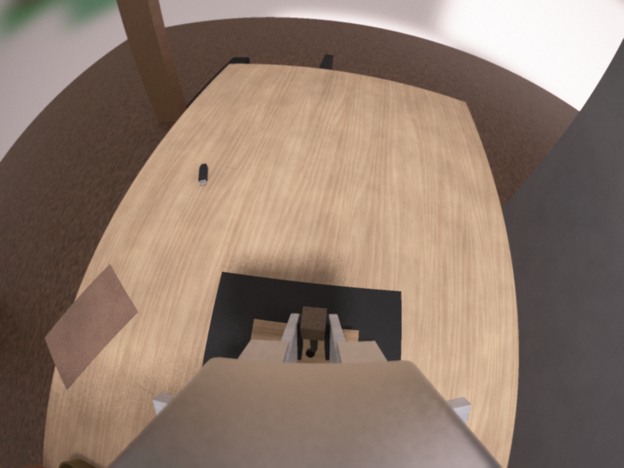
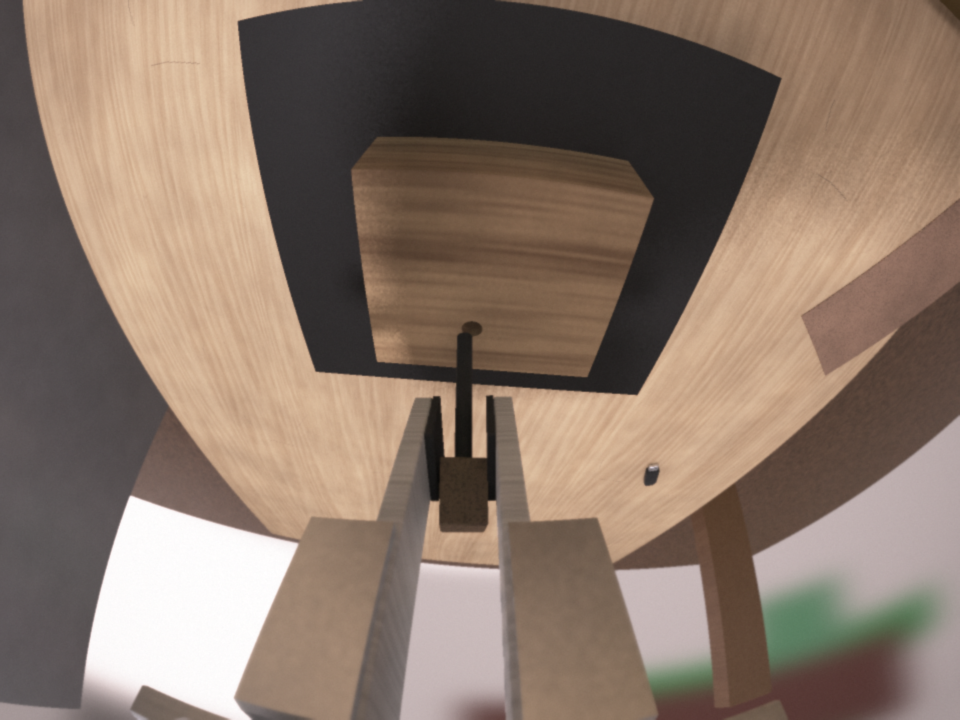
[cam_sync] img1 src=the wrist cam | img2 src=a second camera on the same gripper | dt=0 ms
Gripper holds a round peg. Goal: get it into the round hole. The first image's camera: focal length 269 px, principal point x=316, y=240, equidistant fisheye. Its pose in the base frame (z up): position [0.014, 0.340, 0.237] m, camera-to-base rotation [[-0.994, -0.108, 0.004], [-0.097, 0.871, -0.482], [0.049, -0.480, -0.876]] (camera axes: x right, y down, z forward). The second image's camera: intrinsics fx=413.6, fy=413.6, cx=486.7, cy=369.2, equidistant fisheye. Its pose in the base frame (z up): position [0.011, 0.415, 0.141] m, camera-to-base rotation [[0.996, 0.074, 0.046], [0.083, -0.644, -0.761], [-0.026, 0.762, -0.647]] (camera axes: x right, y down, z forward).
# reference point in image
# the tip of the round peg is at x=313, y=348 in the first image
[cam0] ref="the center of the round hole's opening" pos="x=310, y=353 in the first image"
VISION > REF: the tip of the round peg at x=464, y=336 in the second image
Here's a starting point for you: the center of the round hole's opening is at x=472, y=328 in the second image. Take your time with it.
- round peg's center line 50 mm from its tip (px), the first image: x=313, y=325
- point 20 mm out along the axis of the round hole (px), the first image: x=311, y=350
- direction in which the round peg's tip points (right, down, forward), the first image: [-0.01, 0.61, 0.79]
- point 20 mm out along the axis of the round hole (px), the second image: x=468, y=378
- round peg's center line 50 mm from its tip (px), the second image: x=463, y=492
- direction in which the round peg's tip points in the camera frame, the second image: [-0.02, -0.85, 0.52]
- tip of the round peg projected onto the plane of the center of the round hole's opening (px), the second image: x=464, y=335
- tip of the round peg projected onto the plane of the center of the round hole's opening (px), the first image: x=313, y=348
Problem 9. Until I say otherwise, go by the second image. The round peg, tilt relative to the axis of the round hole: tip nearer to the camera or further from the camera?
nearer
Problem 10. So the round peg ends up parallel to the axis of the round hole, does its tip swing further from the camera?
yes
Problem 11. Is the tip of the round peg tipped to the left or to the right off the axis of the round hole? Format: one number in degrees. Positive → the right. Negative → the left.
-3
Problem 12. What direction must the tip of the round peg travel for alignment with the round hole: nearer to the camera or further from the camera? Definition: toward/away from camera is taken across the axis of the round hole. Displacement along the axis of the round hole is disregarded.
nearer
